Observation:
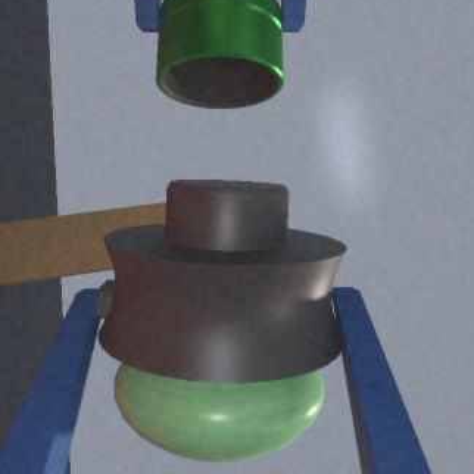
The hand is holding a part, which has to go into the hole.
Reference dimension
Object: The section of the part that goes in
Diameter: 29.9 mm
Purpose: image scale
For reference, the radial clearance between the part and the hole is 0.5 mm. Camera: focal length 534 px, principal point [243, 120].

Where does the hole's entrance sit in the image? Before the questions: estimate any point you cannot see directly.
[220, 84]

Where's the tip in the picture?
[228, 183]

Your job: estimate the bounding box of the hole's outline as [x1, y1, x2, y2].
[164, 58, 275, 106]

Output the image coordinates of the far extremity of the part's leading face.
[228, 180]

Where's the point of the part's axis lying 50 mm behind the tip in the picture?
[219, 392]

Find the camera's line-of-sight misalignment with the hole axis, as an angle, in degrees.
64°

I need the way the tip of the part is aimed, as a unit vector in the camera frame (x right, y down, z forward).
[0.04, -1.00, 0.06]

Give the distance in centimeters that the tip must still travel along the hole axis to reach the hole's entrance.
3.04 cm

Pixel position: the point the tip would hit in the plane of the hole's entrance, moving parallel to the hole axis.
[228, 72]

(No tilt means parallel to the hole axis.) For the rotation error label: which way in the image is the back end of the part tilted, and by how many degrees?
Left, 2°

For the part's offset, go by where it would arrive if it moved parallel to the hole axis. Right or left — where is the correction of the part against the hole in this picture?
Left

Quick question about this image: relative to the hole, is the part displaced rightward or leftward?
It's displaced rightward.

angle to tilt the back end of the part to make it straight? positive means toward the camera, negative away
+19°

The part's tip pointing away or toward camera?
toward

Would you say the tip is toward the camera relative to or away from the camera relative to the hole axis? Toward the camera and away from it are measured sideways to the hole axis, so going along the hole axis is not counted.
toward

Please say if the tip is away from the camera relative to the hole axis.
no

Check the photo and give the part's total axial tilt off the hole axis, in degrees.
19°

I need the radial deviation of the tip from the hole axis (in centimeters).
0.79 cm
